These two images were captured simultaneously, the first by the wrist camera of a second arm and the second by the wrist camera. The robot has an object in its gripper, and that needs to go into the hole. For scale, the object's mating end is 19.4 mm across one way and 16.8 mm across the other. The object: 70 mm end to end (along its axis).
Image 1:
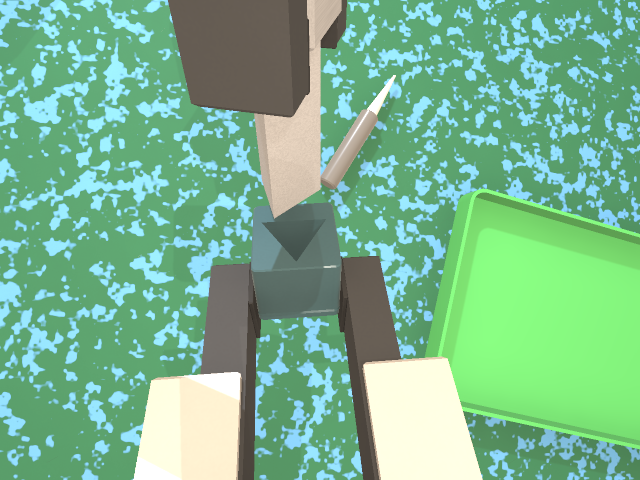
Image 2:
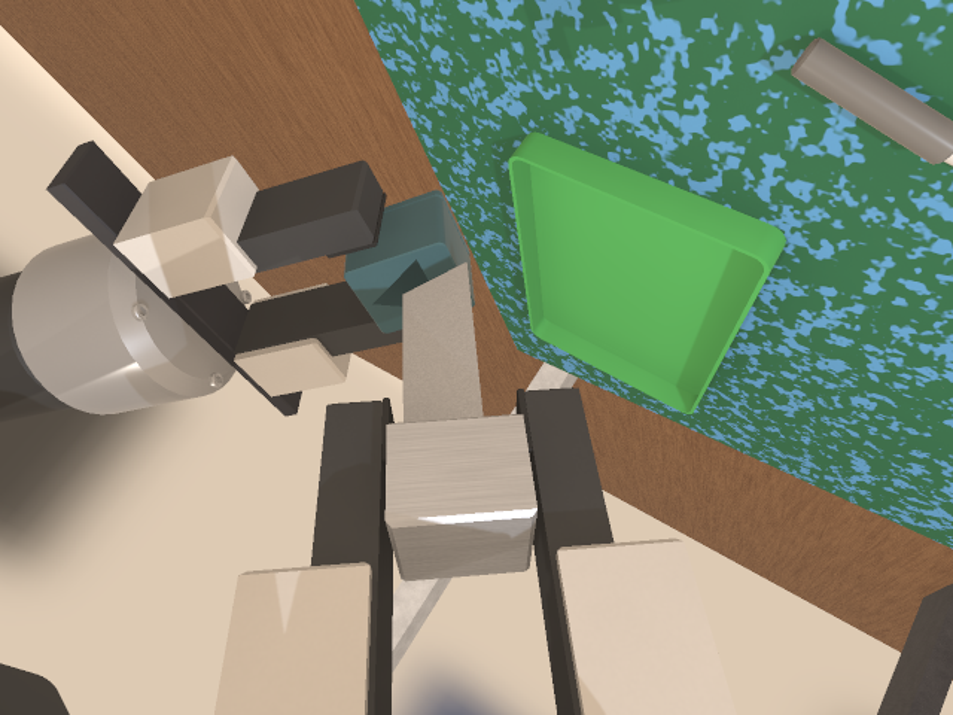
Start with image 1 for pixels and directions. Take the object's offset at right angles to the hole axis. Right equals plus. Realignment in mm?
2.0 mm
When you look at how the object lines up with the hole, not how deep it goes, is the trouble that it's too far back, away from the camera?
Yes
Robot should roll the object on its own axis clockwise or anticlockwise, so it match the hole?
anticlockwise
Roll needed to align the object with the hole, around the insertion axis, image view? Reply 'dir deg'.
ccw 19
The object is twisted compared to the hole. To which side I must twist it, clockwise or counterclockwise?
Counterclockwise
